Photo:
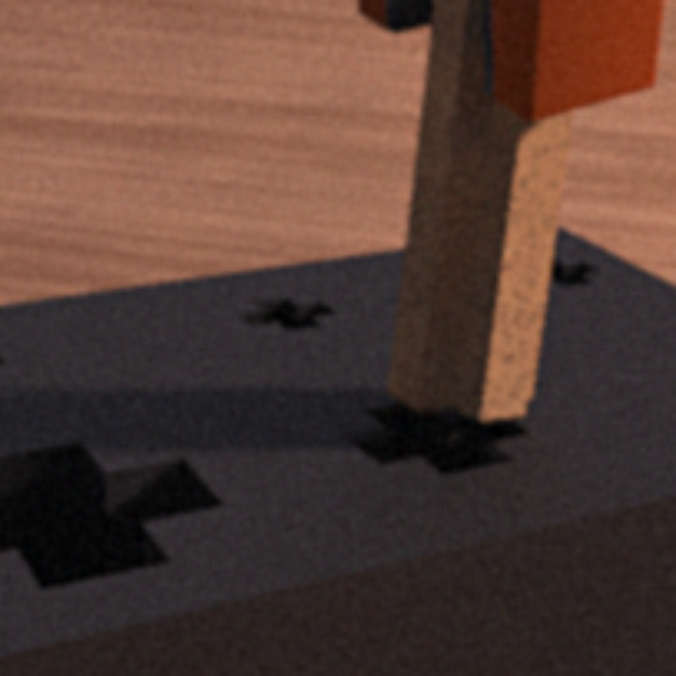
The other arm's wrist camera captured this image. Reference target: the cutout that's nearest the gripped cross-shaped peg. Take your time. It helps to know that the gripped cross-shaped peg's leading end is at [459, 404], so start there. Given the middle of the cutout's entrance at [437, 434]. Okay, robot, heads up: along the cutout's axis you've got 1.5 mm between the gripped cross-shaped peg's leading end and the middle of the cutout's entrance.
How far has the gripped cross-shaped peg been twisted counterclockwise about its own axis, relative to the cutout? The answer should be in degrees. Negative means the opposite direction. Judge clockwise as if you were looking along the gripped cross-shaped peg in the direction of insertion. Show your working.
Across its tip, its midline runs from [408, 408] to [508, 399]
Matched to the cutout, that would run from [404, 406] to [511, 401]
So it's rolled about 6° counterclockwise
Final answer: +6

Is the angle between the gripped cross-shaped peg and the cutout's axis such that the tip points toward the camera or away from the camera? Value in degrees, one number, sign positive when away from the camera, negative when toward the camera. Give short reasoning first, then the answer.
If it were straight, the gripped cross-shaped peg would be seen about 67° from end-on
It's seen about 74° from end-on
Its top leans 74 - 67 = 7° away from the camera, so its tip points toward the camera
Final answer: -7

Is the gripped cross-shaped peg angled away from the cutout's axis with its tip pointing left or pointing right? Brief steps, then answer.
Tip at [459, 404]
30 mm back along its center line: [494, 141]
If it were straight, that would be at [467, 146]
The difference has a component of 26.8 px right
At about 9.27 px/mm, that's 26.8 / 9.27 = 2.9 mm
Its top leans asin(2.9 / 30) = 6° that way, so its tip points left
Final answer: Left

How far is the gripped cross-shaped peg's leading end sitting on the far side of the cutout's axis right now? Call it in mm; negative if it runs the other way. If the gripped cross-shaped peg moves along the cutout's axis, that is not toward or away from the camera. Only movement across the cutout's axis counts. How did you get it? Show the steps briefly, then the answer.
Tip at [459, 404], cutout at [437, 434]
Gap along the axis ≈ 1.5 mm
Pushed straight in, it lands at [458, 415]
Its miss has a component of 19.2 px away from the camera
Scale that way ≈ 3.65 px/mm
Offset = 19.2 / 3.65 = 5.3 mm
Final answer: +5.3
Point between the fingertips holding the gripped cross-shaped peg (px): [498, 47]
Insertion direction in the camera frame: [-0.02, 0.93, 0.37]
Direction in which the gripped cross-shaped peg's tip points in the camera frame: [-0.12, 0.96, 0.25]
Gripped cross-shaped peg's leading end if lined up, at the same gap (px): [437, 422]
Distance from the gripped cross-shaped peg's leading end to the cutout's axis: 5.8 mm
